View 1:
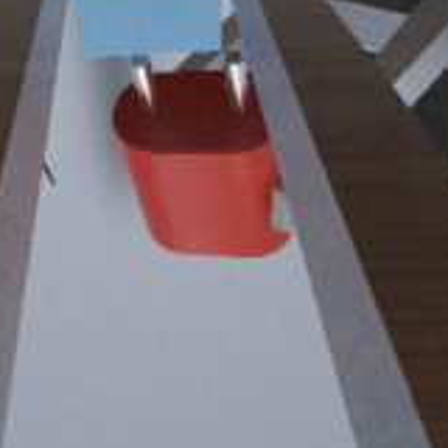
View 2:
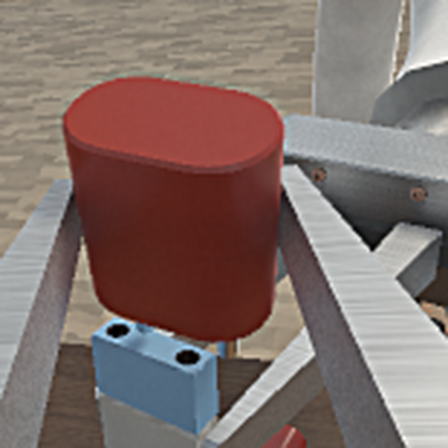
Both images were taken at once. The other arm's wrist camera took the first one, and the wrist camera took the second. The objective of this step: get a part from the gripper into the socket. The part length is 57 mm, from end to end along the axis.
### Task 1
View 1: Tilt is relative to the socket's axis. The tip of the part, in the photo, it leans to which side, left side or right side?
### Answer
left
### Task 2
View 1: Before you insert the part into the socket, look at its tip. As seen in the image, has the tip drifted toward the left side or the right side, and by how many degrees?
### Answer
The left side, 7 degrees
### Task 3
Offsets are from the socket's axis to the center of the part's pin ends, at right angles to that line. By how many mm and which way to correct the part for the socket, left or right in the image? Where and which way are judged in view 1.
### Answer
7 mm left
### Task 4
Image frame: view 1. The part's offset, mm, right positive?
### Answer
7 mm
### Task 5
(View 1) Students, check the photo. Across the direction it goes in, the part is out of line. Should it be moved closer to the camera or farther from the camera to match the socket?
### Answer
Farther
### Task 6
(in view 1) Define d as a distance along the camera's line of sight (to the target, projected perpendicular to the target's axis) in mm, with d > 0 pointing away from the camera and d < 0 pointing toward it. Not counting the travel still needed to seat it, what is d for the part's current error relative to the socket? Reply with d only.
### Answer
-3
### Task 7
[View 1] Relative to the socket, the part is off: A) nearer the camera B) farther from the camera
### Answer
A
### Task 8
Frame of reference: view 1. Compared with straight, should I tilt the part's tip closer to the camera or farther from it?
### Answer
Farther from the camera.
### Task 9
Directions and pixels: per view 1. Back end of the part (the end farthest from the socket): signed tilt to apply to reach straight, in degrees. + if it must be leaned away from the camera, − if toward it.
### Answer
-13°
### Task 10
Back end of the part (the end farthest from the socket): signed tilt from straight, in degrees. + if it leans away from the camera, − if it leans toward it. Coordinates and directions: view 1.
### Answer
13°
